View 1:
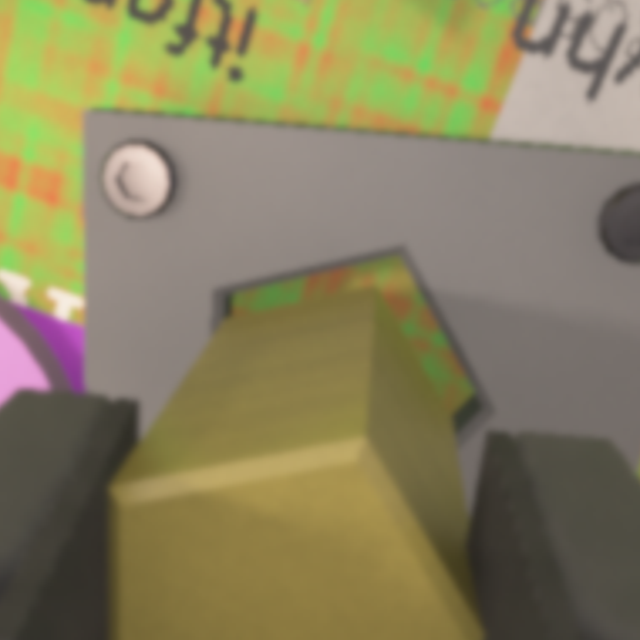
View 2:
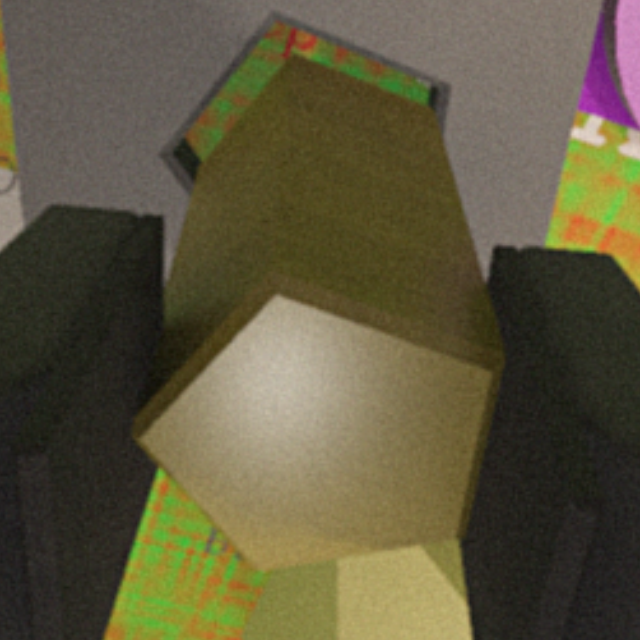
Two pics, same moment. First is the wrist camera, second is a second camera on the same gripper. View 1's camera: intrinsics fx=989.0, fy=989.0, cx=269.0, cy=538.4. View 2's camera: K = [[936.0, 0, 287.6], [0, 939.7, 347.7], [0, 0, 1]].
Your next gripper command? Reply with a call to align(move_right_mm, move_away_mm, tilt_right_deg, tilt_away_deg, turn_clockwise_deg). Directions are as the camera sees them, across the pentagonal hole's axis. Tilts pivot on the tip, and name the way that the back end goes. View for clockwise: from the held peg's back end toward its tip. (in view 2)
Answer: align(-1.1, 0.1, 0, 0, 0)
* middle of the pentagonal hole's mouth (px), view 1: [335, 395]
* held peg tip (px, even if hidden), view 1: [323, 400]
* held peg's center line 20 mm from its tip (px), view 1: [307, 475]
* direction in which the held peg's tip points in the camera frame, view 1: [0.11, -0.42, 0.90]
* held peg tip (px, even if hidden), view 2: [323, 170]
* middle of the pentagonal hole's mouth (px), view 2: [312, 165]
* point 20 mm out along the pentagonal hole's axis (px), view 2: [311, 257]
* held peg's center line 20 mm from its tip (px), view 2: [323, 264]
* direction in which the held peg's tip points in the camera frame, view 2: [0.03, -0.55, 0.84]
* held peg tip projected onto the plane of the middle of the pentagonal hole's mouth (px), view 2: [323, 164]
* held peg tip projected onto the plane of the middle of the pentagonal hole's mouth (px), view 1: [324, 396]
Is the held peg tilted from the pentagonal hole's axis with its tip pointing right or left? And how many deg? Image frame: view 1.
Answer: 0°
